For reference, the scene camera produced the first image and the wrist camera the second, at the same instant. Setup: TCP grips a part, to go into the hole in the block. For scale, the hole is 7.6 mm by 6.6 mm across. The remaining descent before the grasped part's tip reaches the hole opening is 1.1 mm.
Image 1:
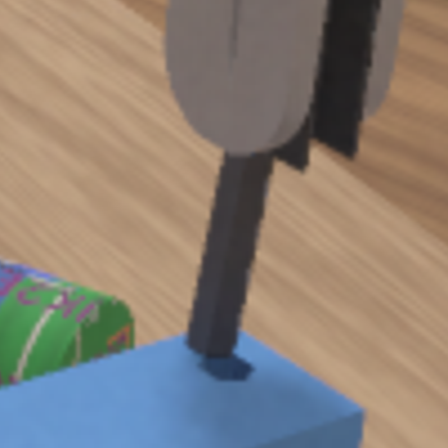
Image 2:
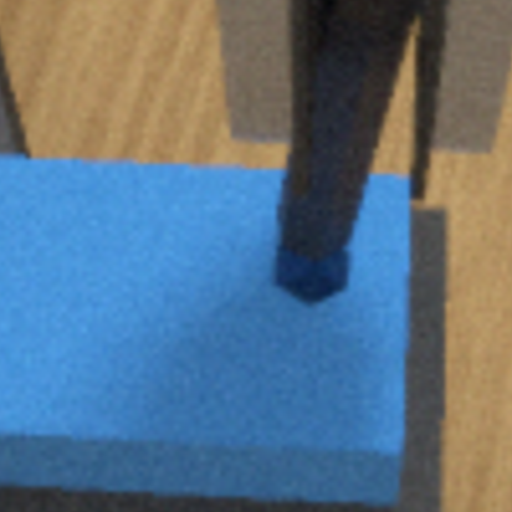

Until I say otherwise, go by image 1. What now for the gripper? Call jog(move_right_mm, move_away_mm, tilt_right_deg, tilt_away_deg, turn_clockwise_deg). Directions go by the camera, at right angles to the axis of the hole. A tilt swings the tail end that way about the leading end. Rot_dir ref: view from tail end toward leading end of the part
jog(2.3, -2.2, -4, -5, 8)
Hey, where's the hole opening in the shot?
(226, 367)
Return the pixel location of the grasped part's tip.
(209, 349)
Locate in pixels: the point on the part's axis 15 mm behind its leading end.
(231, 241)
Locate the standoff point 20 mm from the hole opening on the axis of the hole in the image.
(243, 225)
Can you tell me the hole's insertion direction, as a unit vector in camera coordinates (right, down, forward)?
[-0.09, 0.94, 0.32]
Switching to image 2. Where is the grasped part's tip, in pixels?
(312, 228)
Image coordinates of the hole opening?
(312, 267)
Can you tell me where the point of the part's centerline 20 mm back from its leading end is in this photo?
(340, 115)
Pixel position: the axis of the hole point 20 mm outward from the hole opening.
(312, 156)
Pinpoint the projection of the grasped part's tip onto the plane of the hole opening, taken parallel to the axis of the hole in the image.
(312, 234)
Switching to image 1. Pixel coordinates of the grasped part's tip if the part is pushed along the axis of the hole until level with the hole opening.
(209, 356)
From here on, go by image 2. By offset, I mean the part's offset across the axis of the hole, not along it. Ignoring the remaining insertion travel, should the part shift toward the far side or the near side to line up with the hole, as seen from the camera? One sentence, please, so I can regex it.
It should shift toward the near side.
